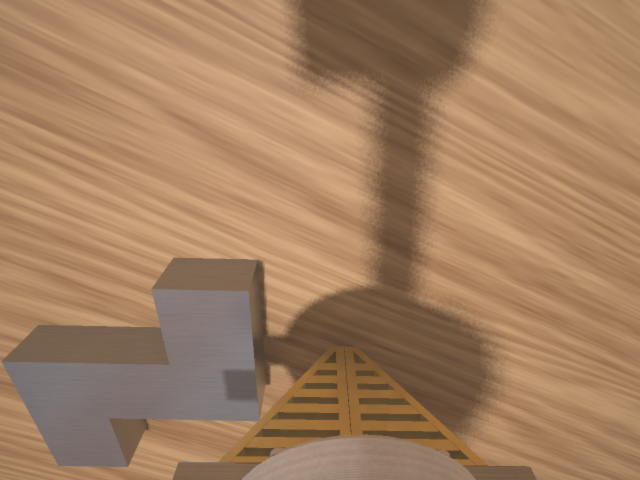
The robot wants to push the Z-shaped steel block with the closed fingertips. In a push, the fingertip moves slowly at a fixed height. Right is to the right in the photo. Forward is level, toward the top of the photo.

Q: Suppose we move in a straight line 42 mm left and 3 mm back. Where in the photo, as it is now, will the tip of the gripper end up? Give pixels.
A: (226, 359)

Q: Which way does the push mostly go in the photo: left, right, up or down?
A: left

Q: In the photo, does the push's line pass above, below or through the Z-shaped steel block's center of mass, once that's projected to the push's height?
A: Through it

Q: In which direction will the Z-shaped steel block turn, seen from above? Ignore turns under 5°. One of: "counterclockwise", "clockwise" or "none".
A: none
